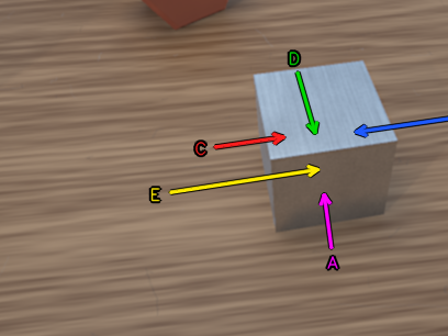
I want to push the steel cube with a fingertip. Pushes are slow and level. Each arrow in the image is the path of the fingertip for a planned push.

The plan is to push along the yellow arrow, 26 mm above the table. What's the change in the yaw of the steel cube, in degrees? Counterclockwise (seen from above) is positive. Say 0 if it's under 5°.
32
